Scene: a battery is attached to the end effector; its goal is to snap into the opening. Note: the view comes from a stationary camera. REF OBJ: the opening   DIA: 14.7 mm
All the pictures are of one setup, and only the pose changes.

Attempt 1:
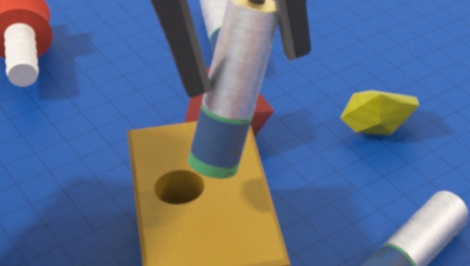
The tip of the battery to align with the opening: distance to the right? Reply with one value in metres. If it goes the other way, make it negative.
-0.010
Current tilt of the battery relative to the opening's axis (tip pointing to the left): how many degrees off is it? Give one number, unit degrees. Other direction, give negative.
17
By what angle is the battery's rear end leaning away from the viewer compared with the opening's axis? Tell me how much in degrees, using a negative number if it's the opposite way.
13
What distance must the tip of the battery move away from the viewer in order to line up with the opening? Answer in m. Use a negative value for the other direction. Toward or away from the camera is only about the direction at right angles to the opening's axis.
0.006
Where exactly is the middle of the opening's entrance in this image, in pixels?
x=179, y=186
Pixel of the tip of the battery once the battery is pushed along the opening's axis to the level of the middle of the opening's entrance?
x=214, y=197
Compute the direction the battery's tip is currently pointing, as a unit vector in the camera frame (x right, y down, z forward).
[-0.28, 0.88, 0.39]

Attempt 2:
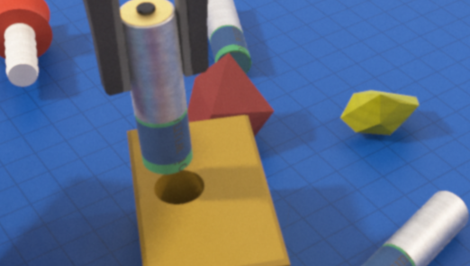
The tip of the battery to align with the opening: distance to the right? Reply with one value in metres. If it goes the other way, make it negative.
0.002
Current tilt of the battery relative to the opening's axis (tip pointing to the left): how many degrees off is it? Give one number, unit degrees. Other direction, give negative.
-2
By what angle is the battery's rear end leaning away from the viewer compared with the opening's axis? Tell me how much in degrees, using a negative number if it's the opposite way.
0
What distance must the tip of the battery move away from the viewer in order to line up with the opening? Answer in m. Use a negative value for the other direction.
-0.001
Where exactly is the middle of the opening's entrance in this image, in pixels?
x=179, y=186
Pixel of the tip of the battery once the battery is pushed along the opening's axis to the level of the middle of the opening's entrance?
x=170, y=185
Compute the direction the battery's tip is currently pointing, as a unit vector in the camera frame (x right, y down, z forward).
[-0.01, 0.76, 0.65]

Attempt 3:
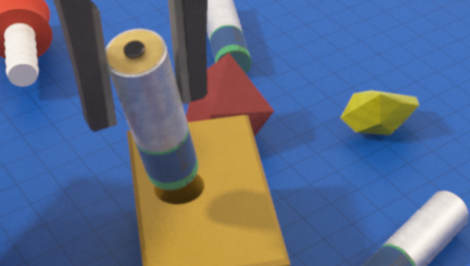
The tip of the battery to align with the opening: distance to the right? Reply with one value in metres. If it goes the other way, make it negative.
0.001
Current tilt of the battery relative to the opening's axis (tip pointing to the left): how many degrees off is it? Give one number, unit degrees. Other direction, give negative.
-6
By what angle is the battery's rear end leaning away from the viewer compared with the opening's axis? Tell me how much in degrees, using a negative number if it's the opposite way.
-14
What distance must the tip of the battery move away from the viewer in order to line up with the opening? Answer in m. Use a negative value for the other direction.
0.009
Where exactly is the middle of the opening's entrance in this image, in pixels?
x=179, y=186
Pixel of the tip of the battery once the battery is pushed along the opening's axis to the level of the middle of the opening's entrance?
x=177, y=208
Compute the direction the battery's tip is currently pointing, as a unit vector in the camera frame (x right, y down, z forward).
[0.03, 0.58, 0.82]

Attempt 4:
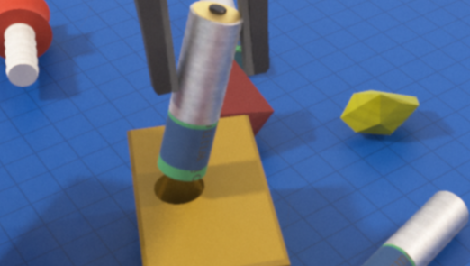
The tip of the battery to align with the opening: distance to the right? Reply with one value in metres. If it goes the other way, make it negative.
-0.001
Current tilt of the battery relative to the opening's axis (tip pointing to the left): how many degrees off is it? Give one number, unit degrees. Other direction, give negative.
15
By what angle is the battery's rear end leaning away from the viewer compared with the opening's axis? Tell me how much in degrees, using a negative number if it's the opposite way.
9
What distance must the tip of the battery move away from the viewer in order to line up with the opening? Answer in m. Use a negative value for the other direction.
-0.001
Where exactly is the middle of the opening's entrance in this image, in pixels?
x=179, y=186
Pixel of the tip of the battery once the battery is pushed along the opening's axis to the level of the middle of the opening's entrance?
x=183, y=184
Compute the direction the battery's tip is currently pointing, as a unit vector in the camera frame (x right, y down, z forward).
[-0.26, 0.85, 0.45]

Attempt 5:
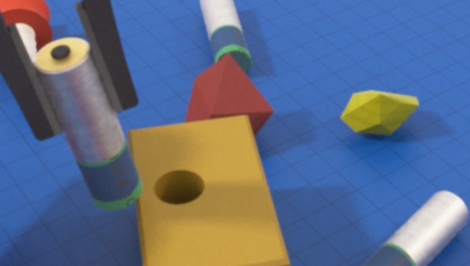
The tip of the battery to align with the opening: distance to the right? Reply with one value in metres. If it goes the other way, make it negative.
0.017
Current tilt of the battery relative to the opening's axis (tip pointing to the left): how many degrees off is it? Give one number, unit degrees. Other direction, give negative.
-9
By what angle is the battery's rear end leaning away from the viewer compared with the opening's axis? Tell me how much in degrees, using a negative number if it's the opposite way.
0
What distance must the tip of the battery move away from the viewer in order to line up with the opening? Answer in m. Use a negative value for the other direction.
0.003
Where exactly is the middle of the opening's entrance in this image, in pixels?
x=179, y=186
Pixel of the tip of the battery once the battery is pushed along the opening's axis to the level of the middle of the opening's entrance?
x=119, y=202
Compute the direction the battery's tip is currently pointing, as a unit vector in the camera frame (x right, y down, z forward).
[0.12, 0.74, 0.66]

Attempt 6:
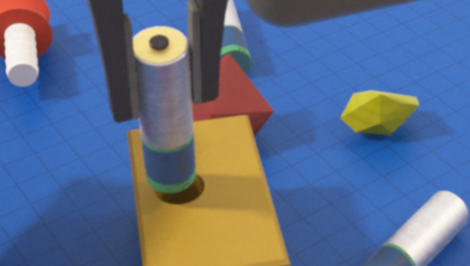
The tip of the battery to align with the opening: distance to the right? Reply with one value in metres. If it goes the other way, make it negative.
0.002
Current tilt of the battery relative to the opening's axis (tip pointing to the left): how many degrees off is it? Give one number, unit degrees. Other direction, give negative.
1
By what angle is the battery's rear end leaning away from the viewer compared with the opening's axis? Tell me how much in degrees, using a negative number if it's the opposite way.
-8
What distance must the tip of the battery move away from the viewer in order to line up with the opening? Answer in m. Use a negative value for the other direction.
0.002
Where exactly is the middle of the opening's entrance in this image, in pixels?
x=179, y=186
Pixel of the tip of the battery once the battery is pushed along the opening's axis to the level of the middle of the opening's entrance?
x=173, y=191
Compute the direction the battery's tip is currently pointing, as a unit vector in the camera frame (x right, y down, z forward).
[-0.07, 0.68, 0.73]

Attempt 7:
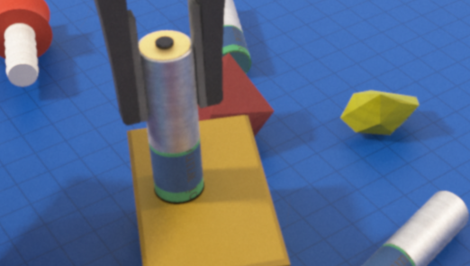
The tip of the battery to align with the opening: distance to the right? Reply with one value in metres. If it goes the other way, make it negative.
0.000
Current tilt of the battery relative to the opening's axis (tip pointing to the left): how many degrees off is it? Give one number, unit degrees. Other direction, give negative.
0
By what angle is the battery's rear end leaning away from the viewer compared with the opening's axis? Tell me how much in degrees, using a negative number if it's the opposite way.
0
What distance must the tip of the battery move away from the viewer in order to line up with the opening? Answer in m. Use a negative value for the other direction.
0.000
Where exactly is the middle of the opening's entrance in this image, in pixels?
x=179, y=186
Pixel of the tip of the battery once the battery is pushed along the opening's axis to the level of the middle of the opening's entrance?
x=179, y=186
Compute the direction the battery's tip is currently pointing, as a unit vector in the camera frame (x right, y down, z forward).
[-0.03, 0.77, 0.64]
